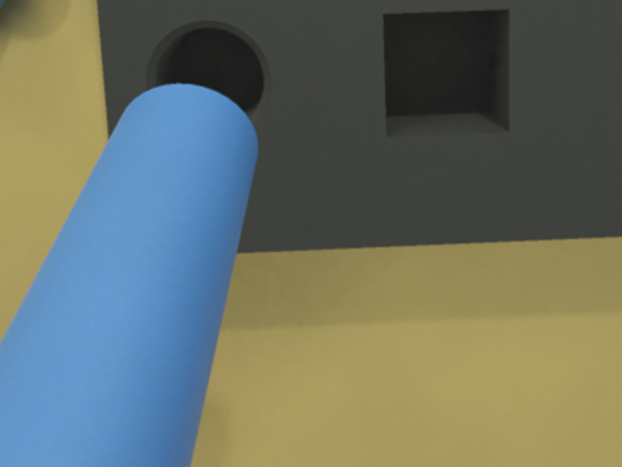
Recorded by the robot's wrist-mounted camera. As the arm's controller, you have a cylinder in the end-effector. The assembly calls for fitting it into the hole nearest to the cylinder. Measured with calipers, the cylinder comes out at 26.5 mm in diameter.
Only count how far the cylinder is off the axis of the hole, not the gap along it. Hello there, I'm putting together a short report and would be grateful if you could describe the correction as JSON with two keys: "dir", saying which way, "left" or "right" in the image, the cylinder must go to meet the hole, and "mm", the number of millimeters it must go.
{"dir": "left", "mm": 3}
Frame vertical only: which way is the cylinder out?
Toward the bottom
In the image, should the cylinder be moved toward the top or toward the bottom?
Top
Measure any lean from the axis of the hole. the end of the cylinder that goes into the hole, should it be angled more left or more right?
left
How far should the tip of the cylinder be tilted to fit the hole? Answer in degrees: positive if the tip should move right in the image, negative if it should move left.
-2.3°
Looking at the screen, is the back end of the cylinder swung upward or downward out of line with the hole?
downward
